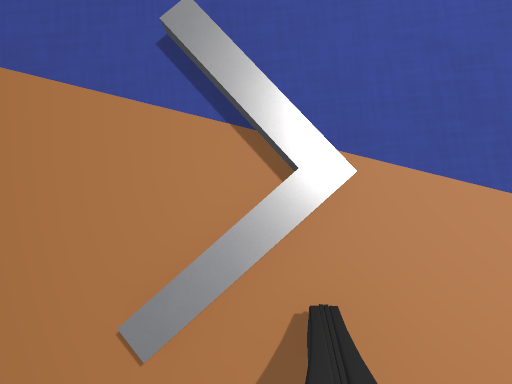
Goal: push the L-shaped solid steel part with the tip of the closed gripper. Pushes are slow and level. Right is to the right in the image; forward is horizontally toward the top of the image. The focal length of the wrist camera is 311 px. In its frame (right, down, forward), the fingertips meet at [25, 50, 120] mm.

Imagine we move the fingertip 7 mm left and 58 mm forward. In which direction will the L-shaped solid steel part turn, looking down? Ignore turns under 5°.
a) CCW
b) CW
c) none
a

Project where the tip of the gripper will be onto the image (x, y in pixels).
[300, 173]

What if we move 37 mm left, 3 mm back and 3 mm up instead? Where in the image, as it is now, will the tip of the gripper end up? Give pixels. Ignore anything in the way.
[225, 330]

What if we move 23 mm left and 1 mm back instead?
[261, 322]

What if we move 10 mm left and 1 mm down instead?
[296, 319]

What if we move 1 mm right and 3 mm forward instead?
[324, 313]
